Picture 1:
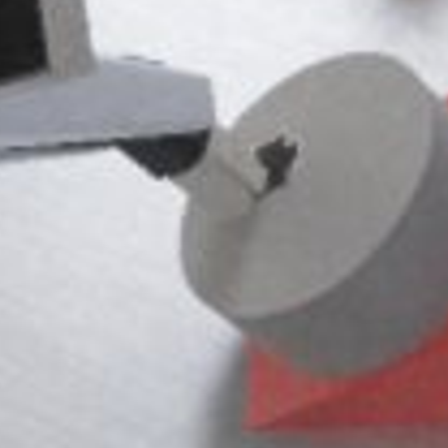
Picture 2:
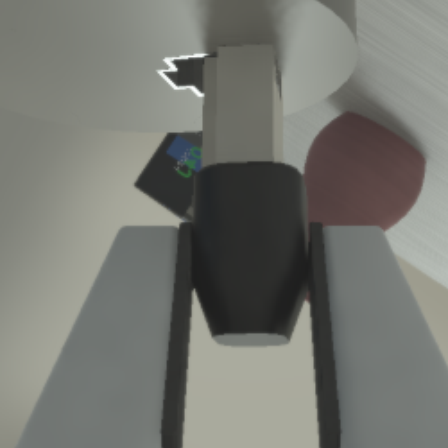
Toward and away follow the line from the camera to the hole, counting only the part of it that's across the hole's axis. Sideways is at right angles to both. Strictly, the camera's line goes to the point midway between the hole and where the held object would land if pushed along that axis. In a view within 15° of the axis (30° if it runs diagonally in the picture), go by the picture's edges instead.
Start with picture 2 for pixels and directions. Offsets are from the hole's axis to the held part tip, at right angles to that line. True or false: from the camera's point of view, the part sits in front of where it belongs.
True
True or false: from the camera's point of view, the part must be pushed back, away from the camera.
True
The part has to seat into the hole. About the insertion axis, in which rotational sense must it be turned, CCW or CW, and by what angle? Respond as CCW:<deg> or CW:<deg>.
CCW:9
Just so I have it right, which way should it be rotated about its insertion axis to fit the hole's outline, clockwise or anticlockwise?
Anticlockwise
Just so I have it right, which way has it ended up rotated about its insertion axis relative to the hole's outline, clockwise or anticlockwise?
Clockwise
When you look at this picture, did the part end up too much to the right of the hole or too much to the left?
right
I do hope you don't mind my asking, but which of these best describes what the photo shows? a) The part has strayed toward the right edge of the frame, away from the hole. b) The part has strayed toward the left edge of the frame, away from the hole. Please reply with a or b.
a
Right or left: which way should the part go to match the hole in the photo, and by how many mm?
Left, 4.9 mm
